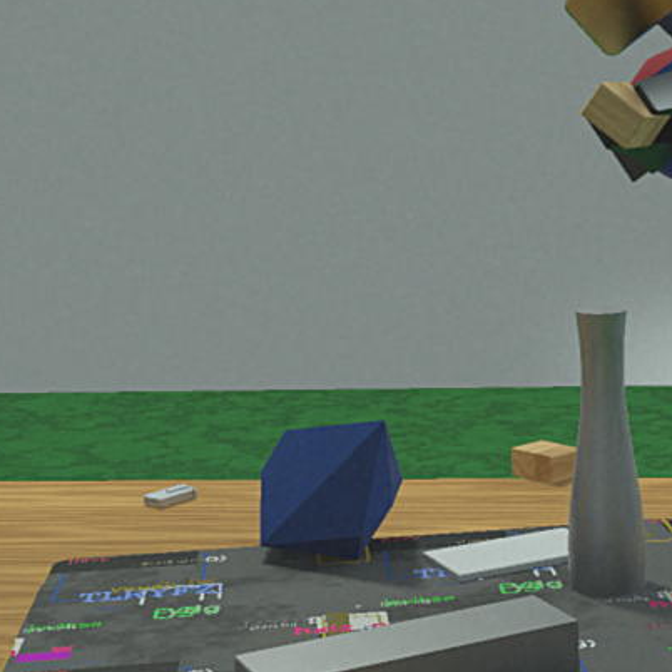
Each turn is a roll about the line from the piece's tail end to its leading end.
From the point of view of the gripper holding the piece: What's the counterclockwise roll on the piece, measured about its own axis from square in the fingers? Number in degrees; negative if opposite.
-19
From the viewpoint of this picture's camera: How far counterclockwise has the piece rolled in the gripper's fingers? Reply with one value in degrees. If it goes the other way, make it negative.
+19
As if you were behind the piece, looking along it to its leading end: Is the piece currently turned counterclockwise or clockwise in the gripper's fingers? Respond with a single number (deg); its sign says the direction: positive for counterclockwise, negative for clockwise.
-19
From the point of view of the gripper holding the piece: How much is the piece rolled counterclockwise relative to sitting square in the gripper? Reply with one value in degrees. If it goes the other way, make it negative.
-19
